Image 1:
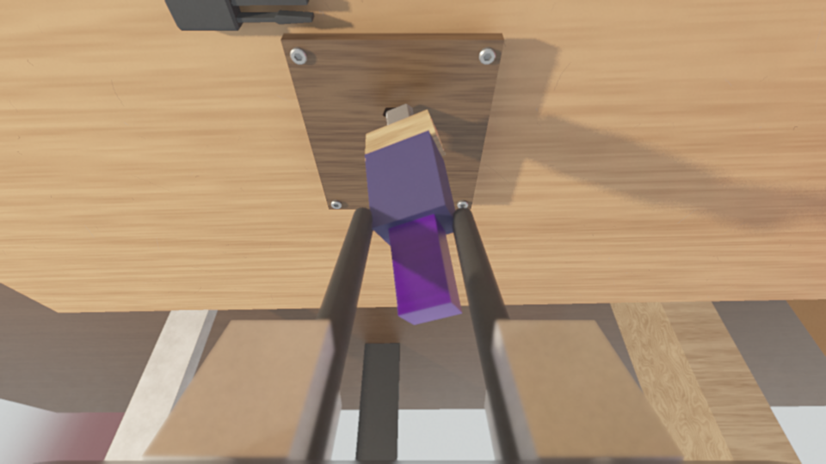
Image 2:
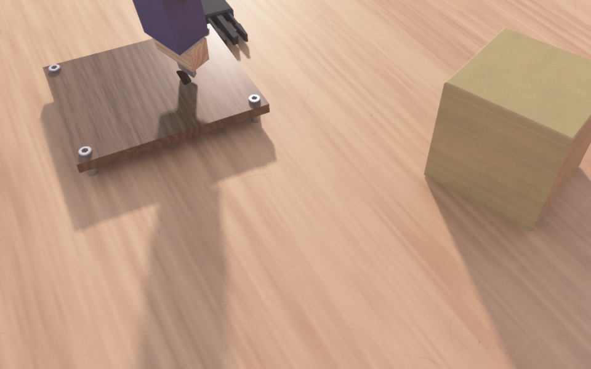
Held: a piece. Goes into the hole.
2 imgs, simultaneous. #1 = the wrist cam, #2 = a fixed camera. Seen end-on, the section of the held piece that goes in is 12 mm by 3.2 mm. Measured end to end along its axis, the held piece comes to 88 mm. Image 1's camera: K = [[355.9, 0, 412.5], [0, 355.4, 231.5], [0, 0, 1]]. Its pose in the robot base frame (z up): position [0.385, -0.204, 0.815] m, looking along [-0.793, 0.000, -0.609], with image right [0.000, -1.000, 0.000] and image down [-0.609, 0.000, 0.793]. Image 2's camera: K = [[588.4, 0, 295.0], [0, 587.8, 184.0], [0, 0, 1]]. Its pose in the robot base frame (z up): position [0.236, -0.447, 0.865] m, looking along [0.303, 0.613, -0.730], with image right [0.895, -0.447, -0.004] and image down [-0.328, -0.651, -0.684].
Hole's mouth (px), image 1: (398, 112)
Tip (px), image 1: (398, 110)
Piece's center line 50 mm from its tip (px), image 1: (414, 208)
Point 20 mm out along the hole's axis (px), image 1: (396, 141)
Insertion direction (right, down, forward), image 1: [0.00, -0.79, 0.61]
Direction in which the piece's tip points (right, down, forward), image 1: [-0.13, -0.86, 0.49]
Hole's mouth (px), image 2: (184, 76)
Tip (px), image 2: (188, 71)
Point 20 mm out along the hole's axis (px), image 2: (178, 43)
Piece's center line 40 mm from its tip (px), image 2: (169, 10)
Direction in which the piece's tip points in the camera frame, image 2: [0.07, 0.54, 0.84]
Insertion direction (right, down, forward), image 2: [0.00, 0.68, 0.73]
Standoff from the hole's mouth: 2.7 mm
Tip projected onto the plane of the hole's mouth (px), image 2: (189, 75)
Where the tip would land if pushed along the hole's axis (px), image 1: (398, 106)
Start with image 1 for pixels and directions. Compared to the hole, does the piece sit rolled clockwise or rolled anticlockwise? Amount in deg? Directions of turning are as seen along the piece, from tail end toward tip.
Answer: Anticlockwise, 21.7°
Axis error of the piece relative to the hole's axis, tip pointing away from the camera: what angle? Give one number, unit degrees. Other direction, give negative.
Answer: -7.3
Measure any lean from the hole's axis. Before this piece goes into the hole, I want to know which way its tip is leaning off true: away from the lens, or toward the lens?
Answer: Toward the lens
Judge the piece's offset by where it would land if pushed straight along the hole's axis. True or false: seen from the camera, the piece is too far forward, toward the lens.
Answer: True
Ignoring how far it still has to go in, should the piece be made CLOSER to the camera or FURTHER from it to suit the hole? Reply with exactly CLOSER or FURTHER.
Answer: FURTHER
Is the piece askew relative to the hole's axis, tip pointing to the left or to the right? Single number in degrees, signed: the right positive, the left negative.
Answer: -8.2
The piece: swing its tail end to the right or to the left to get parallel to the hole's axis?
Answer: Left
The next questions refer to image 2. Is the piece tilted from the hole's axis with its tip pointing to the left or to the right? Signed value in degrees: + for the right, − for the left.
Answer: 5.7
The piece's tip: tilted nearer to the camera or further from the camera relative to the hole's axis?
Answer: Further
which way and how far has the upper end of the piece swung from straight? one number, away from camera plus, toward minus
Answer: -9.4°
